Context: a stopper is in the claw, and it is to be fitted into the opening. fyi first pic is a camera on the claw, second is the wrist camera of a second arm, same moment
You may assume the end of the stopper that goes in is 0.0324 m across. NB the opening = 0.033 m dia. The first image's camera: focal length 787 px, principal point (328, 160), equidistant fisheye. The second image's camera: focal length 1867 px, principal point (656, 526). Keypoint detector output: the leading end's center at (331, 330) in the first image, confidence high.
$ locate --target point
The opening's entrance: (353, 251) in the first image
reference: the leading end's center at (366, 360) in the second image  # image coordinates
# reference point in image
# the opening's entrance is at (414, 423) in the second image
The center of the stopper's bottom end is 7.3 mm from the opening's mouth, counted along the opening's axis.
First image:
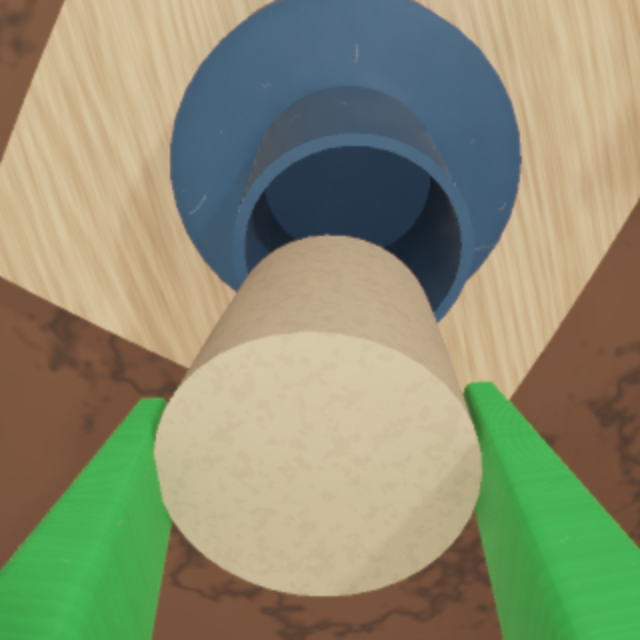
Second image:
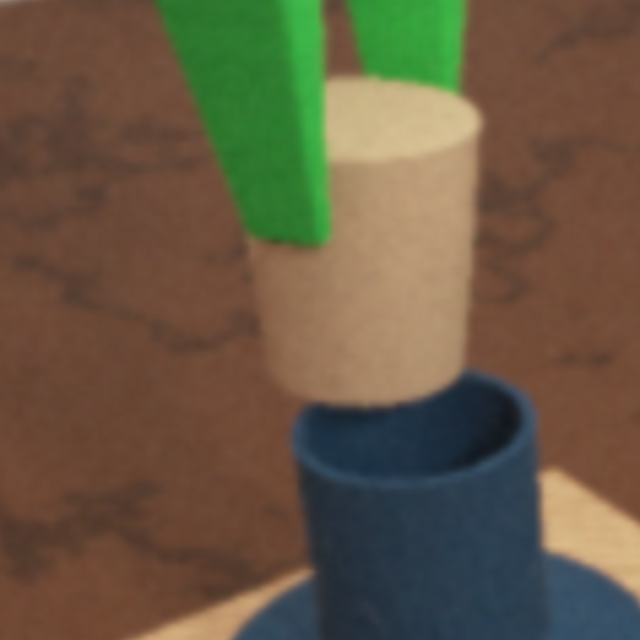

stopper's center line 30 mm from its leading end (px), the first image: (320, 439)
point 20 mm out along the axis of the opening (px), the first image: (358, 310)
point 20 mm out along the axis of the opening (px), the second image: (400, 302)
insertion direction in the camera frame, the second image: [0.03, 0.84, 0.53]
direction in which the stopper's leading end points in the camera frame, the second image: [-0.05, 0.85, 0.52]
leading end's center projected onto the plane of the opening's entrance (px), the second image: (371, 402)
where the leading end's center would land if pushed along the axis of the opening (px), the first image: (331, 308)

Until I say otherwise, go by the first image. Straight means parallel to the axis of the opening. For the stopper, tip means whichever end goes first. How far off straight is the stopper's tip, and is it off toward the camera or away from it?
3°, away from the camera

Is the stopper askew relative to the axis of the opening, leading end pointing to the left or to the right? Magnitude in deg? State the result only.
right, 3 degrees

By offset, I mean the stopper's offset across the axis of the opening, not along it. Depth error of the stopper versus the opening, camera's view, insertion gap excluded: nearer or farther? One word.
farther
